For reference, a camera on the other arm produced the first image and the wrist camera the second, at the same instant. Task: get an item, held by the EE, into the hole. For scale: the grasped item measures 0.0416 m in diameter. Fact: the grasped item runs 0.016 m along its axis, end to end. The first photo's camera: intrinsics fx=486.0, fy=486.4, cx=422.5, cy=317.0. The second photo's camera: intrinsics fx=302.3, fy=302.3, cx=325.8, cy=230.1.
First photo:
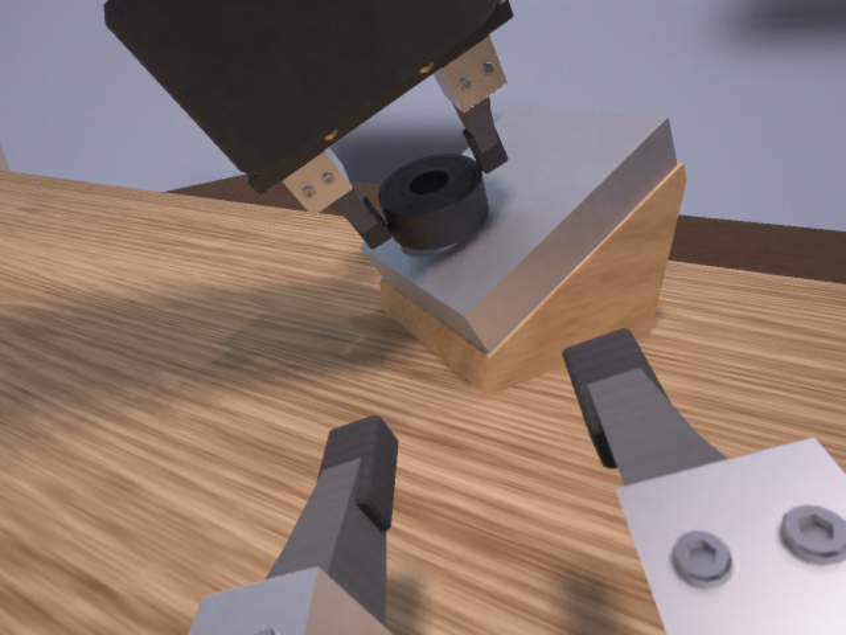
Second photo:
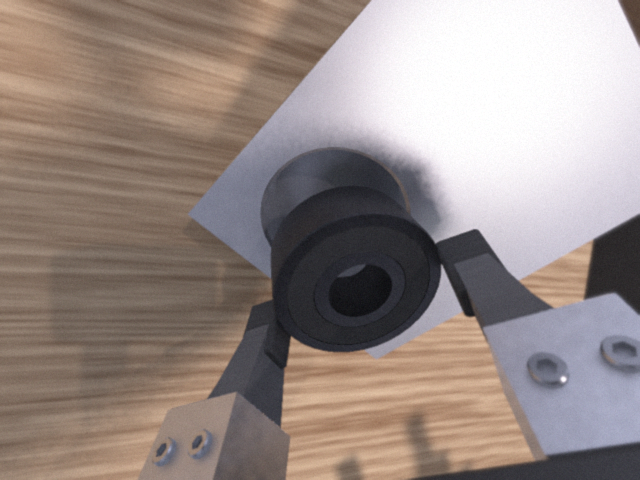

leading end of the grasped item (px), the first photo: (438,216)
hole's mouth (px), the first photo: (441,220)
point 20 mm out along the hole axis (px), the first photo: (418,183)
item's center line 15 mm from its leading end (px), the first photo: (429,185)
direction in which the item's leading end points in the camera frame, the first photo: [0.25, 0.67, 0.70]
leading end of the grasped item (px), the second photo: (344,255)
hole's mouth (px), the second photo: (334,222)
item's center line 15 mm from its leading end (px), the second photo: (359,288)
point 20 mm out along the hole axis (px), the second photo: (331,261)
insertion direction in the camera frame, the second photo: [0.06, -0.49, 0.87]
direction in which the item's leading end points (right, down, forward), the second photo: [-0.19, -0.46, 0.87]
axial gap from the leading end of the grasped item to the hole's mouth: 6.7 mm
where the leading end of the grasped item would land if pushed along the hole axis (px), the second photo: (344,242)
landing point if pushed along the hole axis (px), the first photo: (445,228)

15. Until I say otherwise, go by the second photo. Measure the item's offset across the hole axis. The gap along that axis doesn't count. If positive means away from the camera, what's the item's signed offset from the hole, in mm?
+7.0 mm

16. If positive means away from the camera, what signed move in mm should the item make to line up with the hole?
-7.0 mm

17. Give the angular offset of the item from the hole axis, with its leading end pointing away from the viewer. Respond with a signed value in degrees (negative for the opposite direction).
+2

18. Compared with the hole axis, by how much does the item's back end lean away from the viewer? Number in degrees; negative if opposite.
-2
